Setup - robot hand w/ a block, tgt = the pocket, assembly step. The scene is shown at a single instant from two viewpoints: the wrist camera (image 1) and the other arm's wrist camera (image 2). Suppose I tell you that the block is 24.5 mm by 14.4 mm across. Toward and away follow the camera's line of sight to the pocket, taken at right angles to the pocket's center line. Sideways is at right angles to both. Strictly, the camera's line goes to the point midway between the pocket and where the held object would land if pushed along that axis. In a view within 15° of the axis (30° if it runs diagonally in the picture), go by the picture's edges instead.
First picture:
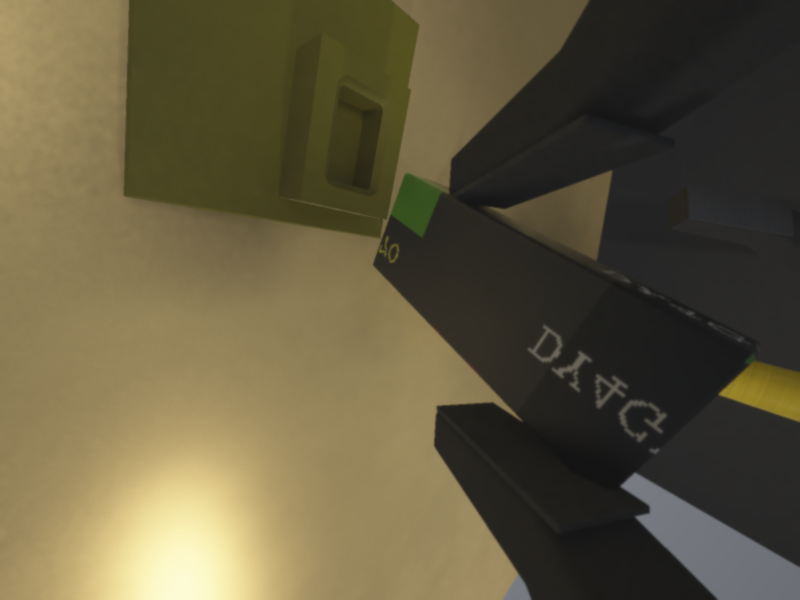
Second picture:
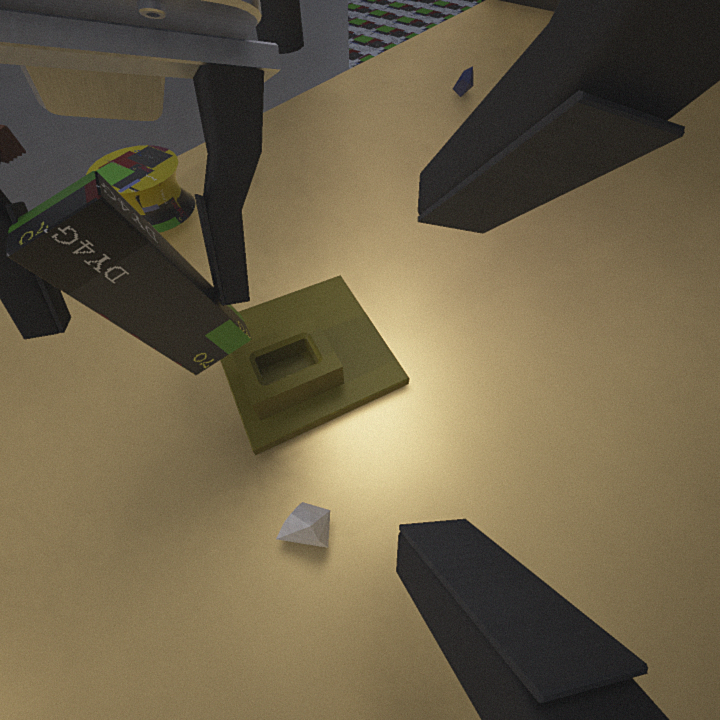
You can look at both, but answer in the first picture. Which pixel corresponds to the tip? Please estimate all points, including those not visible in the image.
[409, 226]
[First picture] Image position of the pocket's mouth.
[359, 140]
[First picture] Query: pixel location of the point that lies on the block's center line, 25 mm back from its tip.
[475, 274]
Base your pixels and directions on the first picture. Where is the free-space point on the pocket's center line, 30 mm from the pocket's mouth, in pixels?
[432, 132]
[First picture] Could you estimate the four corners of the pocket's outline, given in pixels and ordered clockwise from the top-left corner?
[344, 81], [387, 105], [372, 190], [330, 178]
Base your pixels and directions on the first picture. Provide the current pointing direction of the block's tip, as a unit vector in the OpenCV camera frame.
[-0.53, -0.53, 0.66]
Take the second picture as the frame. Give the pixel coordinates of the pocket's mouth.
[285, 357]
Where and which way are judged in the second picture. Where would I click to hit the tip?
[219, 344]
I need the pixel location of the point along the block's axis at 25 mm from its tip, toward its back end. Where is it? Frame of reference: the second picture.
[170, 305]
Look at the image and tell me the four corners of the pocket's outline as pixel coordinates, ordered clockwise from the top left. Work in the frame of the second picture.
[252, 355], [305, 334], [319, 359], [264, 382]
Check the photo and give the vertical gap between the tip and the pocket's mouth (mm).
27 mm
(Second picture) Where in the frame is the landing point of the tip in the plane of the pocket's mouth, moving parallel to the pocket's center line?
[239, 380]
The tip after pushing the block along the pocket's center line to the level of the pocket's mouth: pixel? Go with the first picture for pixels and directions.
[352, 215]
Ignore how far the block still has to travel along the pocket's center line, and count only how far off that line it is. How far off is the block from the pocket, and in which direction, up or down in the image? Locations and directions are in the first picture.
22 mm down
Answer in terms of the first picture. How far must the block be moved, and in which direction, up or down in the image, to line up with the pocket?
22 mm up
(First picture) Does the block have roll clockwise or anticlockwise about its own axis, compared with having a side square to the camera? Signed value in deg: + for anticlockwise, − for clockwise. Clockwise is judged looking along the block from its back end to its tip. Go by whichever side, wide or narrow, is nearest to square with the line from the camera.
19
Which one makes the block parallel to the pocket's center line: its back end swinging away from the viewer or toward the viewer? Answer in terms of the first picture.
away
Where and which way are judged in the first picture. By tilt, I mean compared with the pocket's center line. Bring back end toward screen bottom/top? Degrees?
Toward screen top, 15°
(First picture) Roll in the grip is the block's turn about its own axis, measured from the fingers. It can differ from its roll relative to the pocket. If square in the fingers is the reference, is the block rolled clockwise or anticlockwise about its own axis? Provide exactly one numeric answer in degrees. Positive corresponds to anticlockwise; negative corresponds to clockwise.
1
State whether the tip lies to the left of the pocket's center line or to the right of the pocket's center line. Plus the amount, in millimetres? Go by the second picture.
left, 22 mm
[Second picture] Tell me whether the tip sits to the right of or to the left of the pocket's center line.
left
